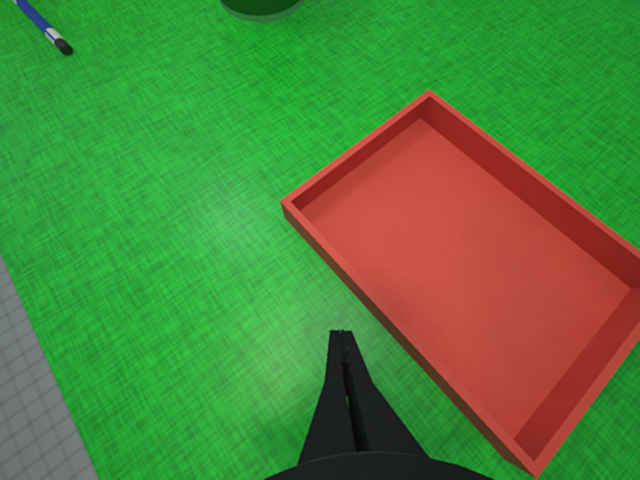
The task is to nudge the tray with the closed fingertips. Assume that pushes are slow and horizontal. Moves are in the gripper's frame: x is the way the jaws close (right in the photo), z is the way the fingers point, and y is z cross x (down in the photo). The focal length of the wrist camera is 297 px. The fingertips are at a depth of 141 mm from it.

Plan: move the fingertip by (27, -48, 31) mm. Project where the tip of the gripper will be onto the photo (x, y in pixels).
(388, 232)

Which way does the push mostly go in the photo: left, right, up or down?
up

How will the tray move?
It slides, and turns clockwise by about 20° (seen from above).

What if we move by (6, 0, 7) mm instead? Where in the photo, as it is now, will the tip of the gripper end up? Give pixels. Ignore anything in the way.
(351, 336)
